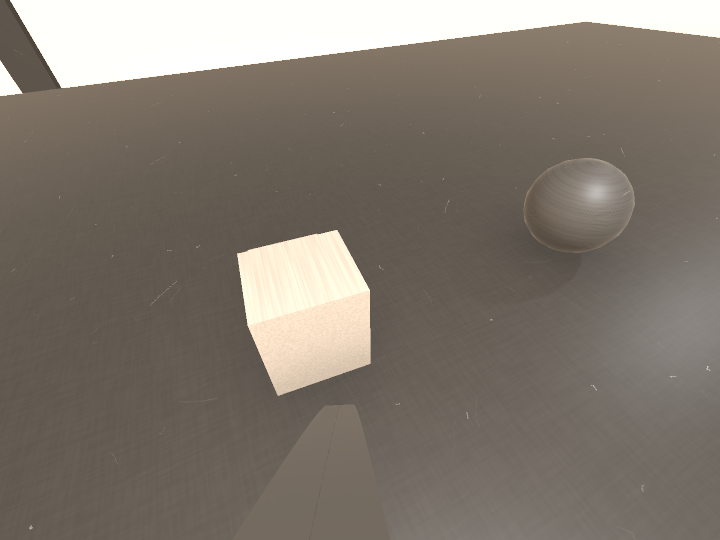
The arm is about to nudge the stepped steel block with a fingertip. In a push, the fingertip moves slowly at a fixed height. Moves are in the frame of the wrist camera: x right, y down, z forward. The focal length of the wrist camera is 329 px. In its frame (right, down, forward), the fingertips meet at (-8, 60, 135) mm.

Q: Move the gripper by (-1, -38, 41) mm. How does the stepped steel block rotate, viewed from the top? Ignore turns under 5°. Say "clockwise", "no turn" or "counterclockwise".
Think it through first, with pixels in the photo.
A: The push goes from (340, 415) to (343, 309).
In the photo, it goes mostly up.
The center of mass is at (303, 301).
The push's line passes right of the center of mass.
Pushing up, right of the center of mass, turns it counterclockwise.
Answer: counterclockwise
